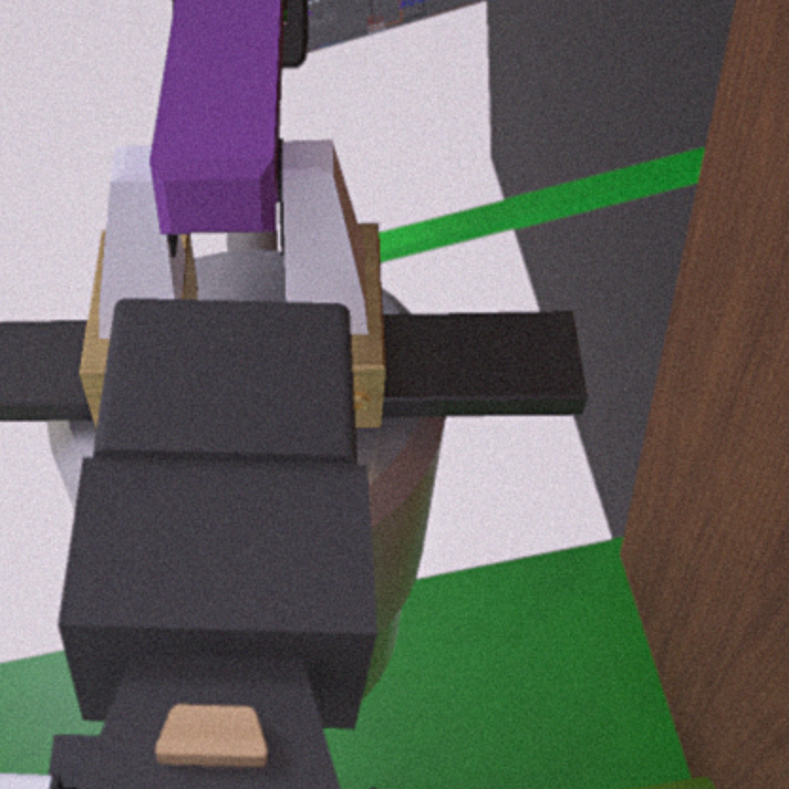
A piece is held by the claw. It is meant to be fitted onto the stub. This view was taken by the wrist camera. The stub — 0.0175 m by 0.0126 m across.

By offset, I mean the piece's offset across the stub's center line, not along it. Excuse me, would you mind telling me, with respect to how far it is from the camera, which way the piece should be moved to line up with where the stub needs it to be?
Nearer the camera

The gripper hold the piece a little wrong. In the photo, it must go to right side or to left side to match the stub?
Left side

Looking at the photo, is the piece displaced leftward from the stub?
No

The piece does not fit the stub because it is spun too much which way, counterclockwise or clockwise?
clockwise

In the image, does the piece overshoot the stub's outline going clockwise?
Yes.

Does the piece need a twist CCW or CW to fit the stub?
It needs a 4° twist CCW.
